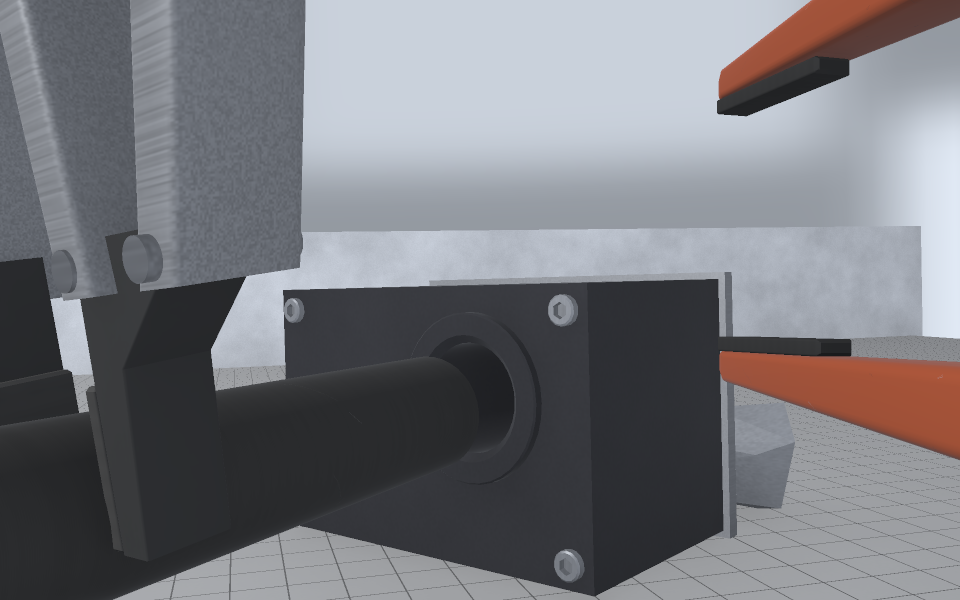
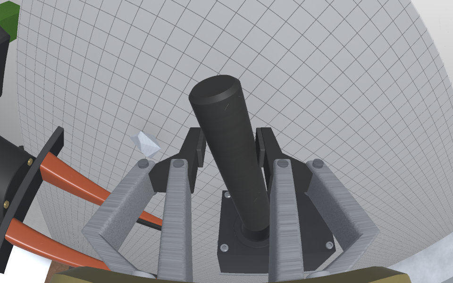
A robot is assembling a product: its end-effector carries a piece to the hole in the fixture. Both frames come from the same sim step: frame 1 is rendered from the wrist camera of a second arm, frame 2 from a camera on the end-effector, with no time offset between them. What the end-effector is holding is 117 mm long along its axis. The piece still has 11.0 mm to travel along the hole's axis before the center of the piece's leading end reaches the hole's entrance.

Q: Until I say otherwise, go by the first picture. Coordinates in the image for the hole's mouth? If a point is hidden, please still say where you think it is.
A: (465, 398)
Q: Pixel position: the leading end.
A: (433, 411)
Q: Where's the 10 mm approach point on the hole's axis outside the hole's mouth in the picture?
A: (435, 404)
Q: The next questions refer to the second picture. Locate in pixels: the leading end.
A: (257, 218)
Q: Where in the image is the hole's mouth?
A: (256, 226)
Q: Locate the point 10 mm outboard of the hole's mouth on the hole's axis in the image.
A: (257, 221)
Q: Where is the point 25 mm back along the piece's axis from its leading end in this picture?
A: (251, 202)
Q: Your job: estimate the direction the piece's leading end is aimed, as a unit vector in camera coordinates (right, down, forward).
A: [0.25, 0.73, 0.64]
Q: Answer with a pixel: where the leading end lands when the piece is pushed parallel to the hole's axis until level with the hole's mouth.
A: (256, 225)
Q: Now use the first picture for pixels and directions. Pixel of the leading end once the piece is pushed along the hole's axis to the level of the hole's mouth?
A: (467, 405)
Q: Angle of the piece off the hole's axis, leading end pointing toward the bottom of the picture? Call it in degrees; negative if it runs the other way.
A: -2.5
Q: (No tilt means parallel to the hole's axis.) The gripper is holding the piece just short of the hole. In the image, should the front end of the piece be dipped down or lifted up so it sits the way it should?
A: down
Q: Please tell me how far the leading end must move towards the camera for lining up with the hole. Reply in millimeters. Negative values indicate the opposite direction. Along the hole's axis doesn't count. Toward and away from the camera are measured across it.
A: -0.1
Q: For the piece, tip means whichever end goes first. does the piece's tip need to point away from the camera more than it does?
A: no
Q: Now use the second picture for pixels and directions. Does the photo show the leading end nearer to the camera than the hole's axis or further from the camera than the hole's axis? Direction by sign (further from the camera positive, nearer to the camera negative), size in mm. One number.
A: 1.4
